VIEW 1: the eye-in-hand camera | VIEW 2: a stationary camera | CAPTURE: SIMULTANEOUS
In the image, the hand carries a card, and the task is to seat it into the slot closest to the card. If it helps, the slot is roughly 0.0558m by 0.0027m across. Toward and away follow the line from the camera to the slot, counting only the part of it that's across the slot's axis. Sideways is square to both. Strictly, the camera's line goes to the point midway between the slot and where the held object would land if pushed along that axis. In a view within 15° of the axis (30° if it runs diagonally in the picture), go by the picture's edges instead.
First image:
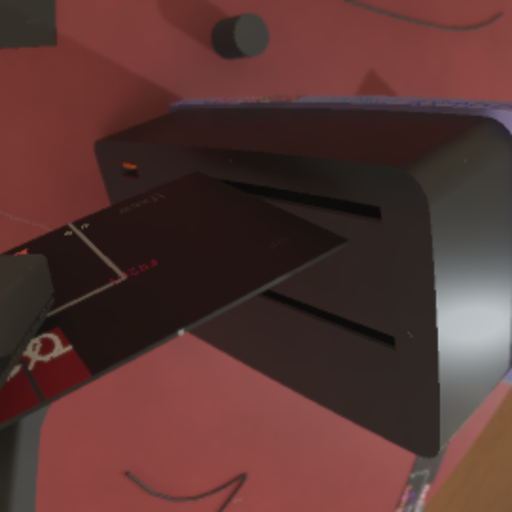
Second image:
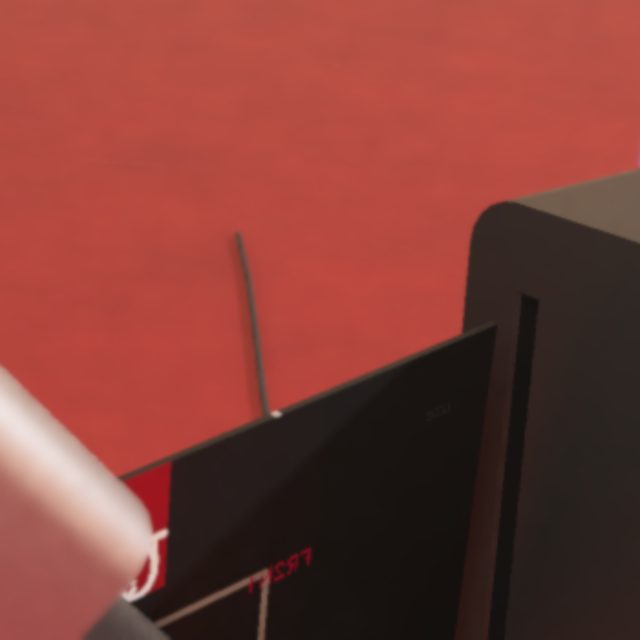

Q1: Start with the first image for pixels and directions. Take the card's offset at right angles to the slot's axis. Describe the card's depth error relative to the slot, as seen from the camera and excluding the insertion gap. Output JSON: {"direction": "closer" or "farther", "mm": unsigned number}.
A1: {"direction": "closer", "mm": 1.0}
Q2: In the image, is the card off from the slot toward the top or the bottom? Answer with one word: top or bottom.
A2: top
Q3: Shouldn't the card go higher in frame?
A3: No
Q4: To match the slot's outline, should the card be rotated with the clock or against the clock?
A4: against
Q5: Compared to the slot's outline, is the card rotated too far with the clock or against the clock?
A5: with
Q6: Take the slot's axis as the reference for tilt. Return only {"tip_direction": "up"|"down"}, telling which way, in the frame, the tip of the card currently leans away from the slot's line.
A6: {"tip_direction": "down"}
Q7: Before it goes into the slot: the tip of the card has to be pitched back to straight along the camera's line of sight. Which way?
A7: Away from the lens
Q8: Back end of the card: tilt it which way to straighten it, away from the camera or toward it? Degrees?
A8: Toward the camera, 5°
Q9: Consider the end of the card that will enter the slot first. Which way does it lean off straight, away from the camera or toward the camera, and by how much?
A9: Toward the camera, 5°
